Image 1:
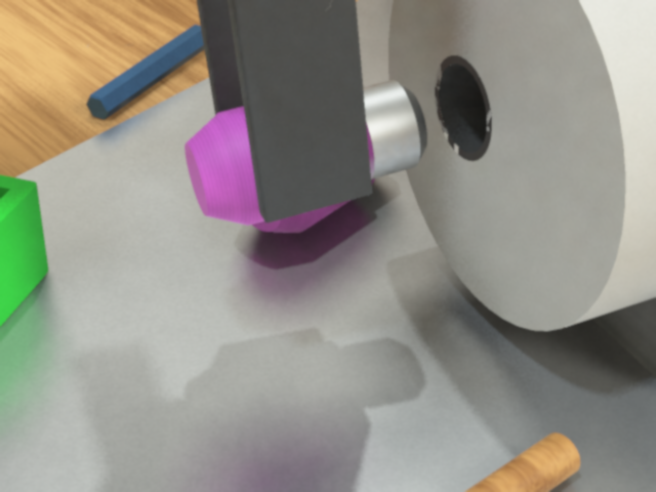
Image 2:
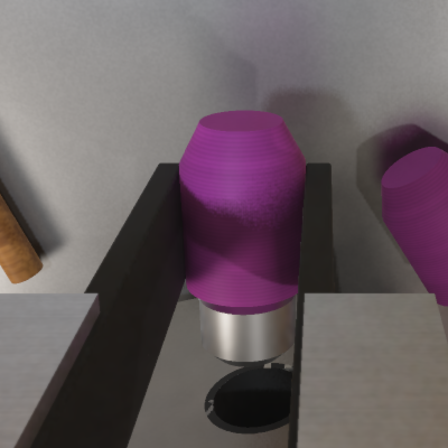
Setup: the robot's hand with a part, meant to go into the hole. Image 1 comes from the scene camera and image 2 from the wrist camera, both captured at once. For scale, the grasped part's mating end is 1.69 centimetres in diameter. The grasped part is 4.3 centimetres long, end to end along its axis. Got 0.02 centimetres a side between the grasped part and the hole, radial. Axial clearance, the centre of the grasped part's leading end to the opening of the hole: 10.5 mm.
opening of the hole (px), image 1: [462, 108]
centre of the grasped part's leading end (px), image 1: [414, 120]
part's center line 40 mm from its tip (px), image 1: [210, 175]
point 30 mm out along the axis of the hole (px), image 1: [321, 143]
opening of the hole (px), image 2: [259, 396]
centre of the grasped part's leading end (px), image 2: [249, 350]
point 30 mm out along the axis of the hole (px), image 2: [231, 256]
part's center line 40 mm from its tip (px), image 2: [241, 136]
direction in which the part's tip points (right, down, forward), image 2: [0.00, 0.94, 0.35]
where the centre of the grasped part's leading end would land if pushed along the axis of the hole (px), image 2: [258, 396]
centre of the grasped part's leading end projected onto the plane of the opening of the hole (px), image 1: [462, 108]

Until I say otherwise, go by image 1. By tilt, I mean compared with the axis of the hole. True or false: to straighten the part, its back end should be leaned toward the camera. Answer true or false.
true

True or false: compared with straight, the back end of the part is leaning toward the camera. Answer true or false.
false

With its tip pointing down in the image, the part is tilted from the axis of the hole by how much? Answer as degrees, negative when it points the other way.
-1.2

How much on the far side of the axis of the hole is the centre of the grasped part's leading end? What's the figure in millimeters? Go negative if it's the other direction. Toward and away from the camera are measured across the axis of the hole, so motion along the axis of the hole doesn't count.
0

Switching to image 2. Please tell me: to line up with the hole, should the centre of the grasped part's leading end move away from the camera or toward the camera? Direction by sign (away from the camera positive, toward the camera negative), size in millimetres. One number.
0

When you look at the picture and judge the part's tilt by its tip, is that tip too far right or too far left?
The tip is too far left.

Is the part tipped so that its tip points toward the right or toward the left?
Its tip points toward the left.
